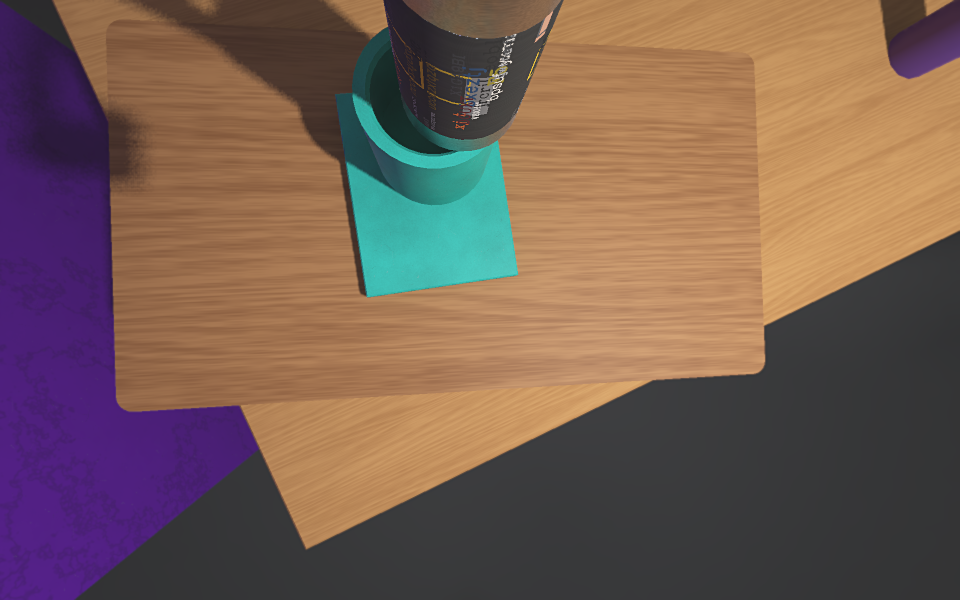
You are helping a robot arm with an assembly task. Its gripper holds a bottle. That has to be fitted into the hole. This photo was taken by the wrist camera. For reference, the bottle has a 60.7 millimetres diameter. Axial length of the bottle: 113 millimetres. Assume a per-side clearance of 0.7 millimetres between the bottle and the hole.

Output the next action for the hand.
Shift the bottle 16 mm left and 1 mm to the far side. Then push it straight in.
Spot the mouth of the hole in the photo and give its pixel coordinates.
(430, 92)
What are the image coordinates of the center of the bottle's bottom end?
(460, 94)
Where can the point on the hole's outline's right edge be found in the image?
(489, 98)
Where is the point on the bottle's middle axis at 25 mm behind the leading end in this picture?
(464, 62)
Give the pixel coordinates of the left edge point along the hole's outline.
(369, 86)
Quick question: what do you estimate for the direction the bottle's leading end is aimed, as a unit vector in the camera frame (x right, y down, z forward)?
[-0.11, 0.01, 0.99]
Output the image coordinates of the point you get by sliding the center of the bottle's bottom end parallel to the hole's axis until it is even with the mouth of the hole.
(460, 96)
